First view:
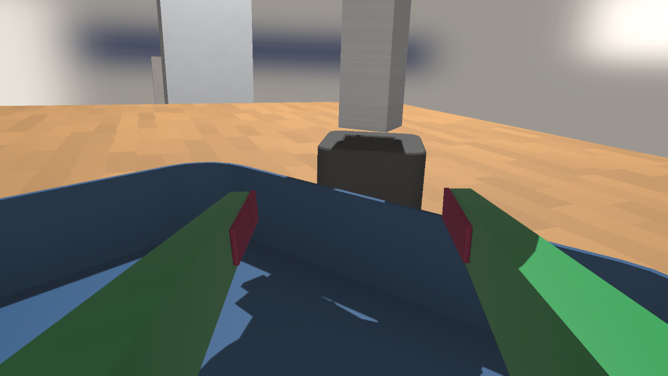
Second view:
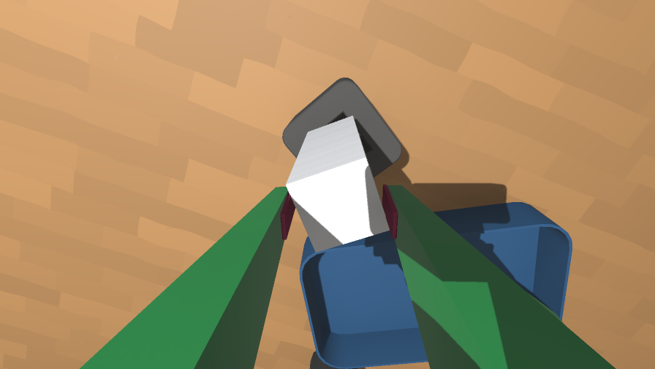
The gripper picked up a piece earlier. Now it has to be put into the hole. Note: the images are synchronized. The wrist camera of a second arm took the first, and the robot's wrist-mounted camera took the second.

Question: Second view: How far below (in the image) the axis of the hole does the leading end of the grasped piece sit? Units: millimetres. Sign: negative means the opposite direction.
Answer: -2.3
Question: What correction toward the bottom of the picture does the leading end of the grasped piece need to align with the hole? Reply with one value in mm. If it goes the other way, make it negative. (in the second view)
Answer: 2.3
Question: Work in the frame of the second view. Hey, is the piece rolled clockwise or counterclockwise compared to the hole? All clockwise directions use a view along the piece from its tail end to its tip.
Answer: Clockwise
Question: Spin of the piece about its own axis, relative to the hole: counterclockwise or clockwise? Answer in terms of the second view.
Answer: Clockwise
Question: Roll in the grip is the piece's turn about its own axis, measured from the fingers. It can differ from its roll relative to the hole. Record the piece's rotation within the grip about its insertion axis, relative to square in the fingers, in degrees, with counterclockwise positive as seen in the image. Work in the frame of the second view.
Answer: +18.7°
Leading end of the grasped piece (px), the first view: [370, 126]
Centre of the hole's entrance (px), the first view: [368, 140]
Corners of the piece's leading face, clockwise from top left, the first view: [338, 127], [357, 121], [401, 125], [386, 132]
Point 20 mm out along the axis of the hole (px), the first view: [370, 110]
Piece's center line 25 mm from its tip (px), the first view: [372, 89]
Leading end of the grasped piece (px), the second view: [338, 145]
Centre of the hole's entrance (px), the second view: [339, 146]
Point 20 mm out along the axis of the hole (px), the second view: [339, 153]
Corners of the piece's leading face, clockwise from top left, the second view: [307, 131], [352, 115], [367, 159], [324, 174]
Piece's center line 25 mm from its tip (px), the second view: [338, 155]
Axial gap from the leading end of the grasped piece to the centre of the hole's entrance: 8.8 mm
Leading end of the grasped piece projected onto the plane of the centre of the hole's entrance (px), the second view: [338, 143]
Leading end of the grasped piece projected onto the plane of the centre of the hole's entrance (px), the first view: [370, 139]
